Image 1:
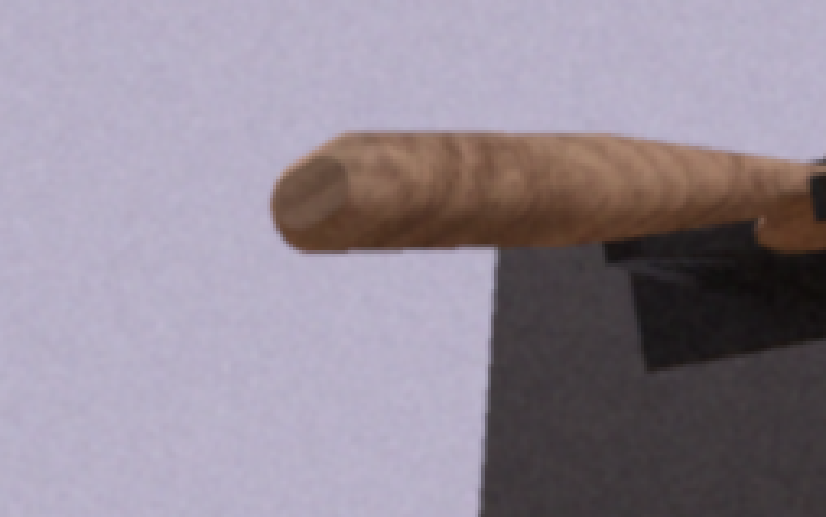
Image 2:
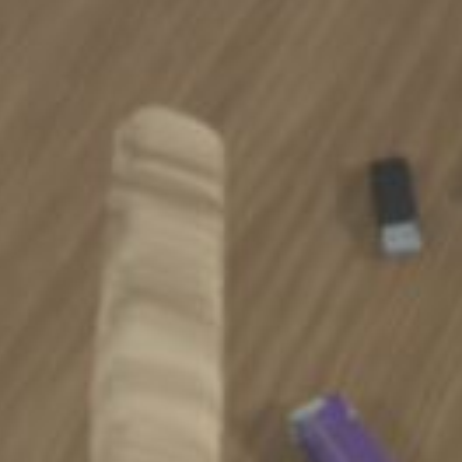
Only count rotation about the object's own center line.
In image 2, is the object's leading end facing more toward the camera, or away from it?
Away
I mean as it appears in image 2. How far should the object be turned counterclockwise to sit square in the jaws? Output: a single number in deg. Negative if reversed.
18
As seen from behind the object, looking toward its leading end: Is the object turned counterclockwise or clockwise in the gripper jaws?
Clockwise
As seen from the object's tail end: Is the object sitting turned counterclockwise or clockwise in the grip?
Clockwise
